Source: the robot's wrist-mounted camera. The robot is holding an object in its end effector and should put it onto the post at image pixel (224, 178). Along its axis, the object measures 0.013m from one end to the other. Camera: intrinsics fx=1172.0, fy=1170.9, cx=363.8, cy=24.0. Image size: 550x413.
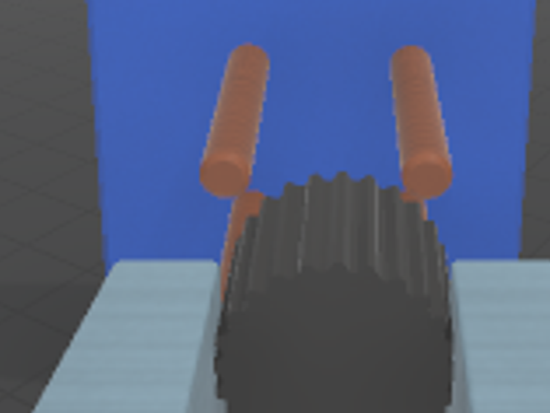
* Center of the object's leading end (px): (339, 268)
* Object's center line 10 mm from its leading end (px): (336, 341)
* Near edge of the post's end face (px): (226, 161)
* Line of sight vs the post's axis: 27 degrees
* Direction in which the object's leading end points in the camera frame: [0.00, -0.33, 0.94]
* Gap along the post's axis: 23.3 mm
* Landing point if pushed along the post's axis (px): (340, 143)
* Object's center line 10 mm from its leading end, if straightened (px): (339, 341)
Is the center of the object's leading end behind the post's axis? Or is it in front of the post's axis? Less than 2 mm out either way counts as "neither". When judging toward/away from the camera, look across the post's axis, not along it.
In front
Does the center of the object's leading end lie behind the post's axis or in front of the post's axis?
In front
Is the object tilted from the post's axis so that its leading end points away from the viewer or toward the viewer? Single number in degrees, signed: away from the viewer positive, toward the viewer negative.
0
